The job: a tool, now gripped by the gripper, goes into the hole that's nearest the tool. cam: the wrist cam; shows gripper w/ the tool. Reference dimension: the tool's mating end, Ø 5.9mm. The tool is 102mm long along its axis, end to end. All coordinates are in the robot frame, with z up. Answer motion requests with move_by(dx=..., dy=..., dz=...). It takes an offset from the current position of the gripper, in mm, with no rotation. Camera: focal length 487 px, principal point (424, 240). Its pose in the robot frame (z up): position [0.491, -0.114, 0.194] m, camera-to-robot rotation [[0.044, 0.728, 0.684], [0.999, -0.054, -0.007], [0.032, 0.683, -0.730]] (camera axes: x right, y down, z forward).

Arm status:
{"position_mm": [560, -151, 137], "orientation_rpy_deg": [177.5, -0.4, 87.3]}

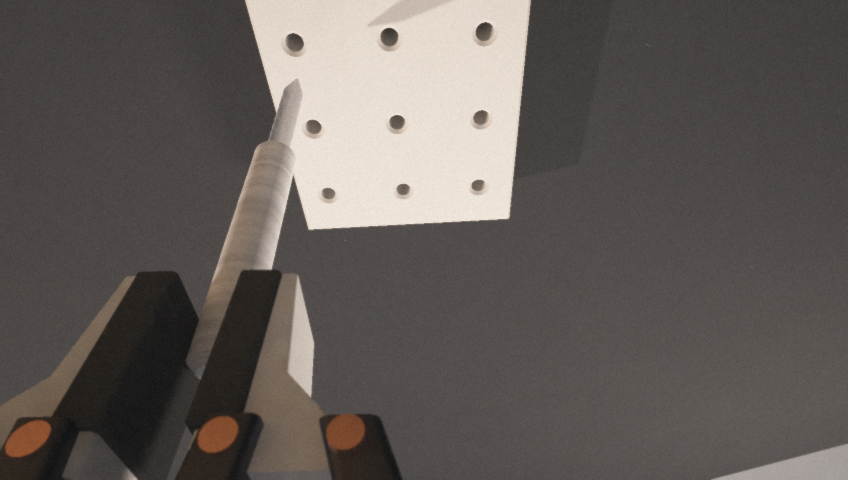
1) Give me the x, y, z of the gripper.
[560, -151, 137]
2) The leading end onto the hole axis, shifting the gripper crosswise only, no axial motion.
move_by(dx=-4, dy=-3, dz=0)
